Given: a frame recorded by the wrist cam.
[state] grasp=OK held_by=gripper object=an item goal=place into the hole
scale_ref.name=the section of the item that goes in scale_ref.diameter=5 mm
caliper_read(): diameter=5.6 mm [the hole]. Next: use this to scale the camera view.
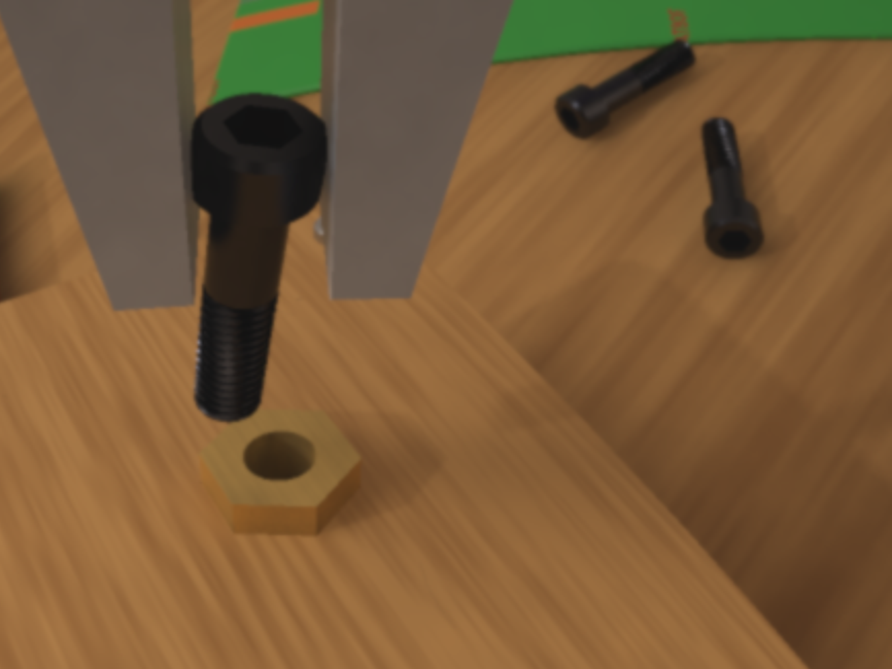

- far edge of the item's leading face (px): (227, 372)

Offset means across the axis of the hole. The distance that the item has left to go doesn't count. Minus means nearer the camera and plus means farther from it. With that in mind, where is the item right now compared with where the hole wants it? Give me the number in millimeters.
-1.0 mm

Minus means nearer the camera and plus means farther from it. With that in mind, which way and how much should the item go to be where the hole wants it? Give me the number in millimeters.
+1.0 mm
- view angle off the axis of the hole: 47 degrees
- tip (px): (227, 397)

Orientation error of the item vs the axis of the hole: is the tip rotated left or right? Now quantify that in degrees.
7 degrees left

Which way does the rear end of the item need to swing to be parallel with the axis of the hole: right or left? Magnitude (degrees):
7 degrees left
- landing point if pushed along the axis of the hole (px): (232, 467)
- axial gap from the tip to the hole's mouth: 6.9 mm
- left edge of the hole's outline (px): (242, 457)

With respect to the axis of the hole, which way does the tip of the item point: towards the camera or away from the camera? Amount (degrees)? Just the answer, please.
10 degrees away

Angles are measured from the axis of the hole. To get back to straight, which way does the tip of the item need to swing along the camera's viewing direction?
Toward the camera
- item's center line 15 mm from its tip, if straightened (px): (216, 218)
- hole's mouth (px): (279, 455)
